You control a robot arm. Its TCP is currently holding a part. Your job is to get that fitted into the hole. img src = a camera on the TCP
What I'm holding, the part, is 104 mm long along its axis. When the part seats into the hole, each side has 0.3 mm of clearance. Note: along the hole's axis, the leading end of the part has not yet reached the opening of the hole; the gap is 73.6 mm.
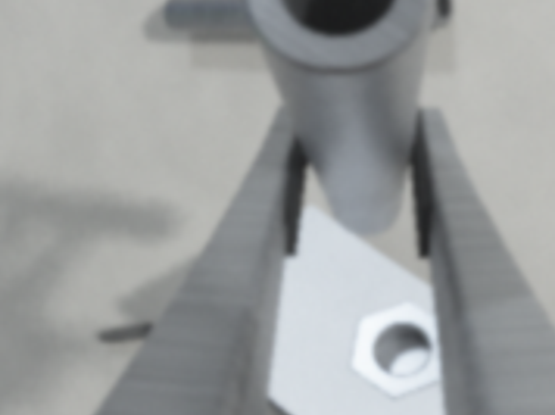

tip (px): [366, 201]
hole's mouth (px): [401, 348]
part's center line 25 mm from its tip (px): [363, 179]
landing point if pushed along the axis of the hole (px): [396, 316]
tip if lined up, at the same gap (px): [373, 245]
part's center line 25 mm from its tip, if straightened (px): [350, 136]
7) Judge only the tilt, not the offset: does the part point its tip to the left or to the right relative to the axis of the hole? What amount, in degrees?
1° left
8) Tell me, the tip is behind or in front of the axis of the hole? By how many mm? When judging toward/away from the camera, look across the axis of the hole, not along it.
10 mm behind
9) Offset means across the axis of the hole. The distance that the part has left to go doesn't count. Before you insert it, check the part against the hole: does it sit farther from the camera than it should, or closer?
Farther
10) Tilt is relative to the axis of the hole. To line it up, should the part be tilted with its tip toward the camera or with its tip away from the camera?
Tilt it 19° with its tip toward the camera.
